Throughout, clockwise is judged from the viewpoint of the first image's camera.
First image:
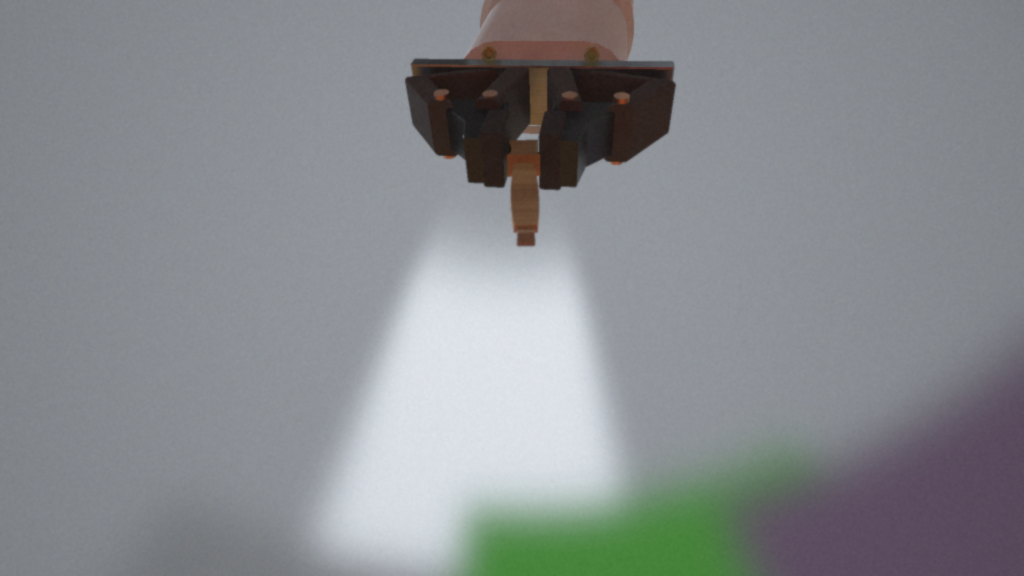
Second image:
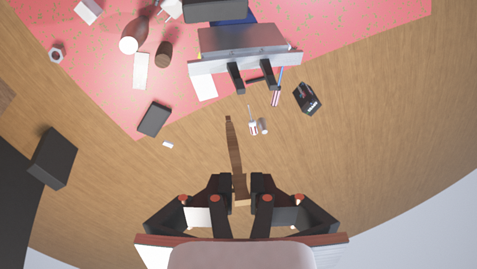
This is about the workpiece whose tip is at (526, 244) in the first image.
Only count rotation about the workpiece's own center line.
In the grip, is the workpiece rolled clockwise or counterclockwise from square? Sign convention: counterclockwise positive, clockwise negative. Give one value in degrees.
1
